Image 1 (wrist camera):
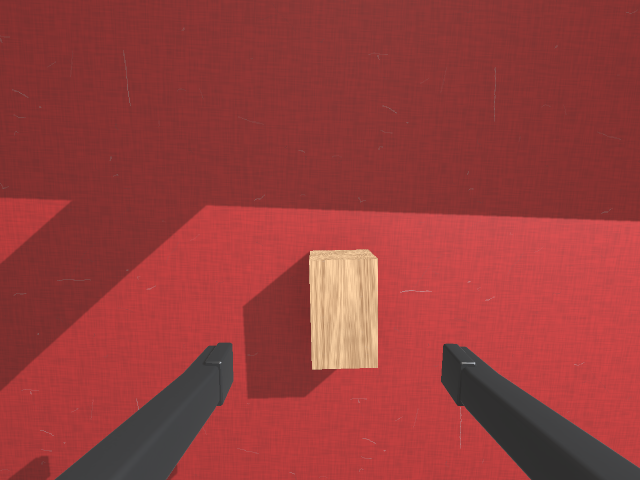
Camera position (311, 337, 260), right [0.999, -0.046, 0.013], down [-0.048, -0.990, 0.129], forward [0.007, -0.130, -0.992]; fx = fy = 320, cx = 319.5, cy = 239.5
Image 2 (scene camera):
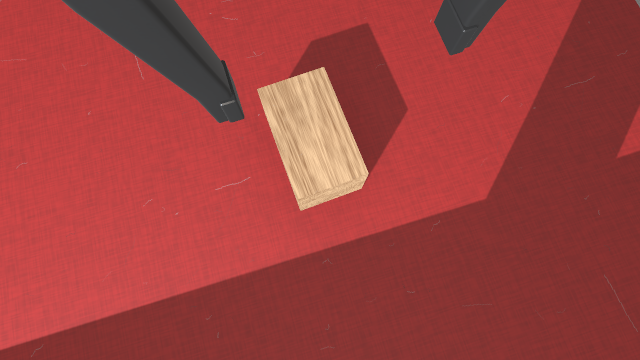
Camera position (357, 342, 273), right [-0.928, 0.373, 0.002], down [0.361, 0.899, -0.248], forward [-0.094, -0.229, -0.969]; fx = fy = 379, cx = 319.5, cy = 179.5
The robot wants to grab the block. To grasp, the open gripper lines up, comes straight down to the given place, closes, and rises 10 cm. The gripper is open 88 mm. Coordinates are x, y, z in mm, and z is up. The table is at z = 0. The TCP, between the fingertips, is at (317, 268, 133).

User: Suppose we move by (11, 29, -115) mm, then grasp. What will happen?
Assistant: It's held firmly, and lifts cleanly.

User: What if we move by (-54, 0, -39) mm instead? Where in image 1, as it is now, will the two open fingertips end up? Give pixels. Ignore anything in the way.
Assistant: (151, 330) and (314, 331)

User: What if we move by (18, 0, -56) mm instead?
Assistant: (287, 312) and (435, 313)

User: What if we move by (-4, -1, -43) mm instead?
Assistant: (246, 324) and (404, 325)

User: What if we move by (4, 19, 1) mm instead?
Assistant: (239, 318) and (454, 320)

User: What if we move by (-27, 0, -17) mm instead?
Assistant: (185, 347) and (372, 348)

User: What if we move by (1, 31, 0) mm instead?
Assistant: (230, 291) and (444, 292)

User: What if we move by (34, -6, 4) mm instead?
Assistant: (314, 378) and (526, 378)
